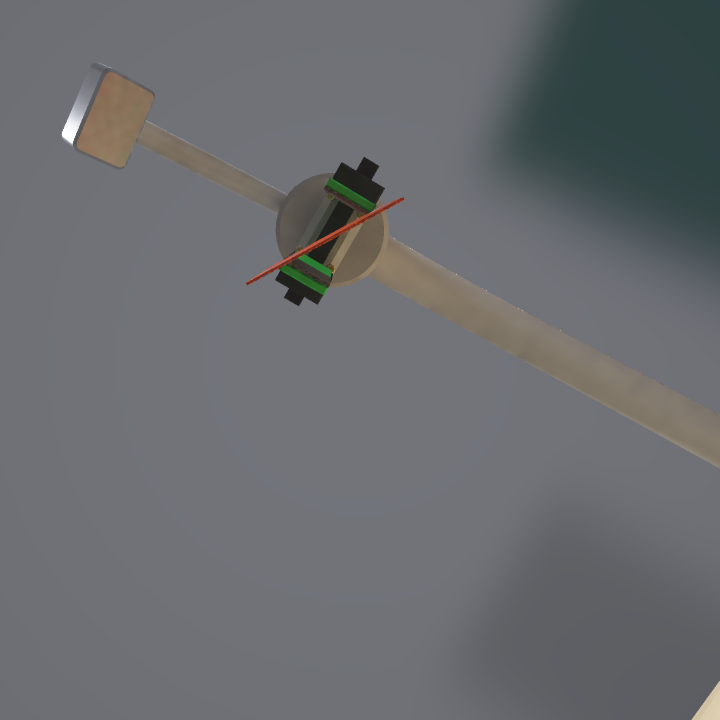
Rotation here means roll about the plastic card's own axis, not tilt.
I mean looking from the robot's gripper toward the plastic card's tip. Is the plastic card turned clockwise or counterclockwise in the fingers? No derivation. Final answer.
counterclockwise
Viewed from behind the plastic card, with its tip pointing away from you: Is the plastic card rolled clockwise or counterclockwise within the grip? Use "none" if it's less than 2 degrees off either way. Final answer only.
counterclockwise
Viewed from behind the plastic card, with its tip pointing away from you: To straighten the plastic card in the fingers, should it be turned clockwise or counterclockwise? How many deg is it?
clockwise, 31 degrees
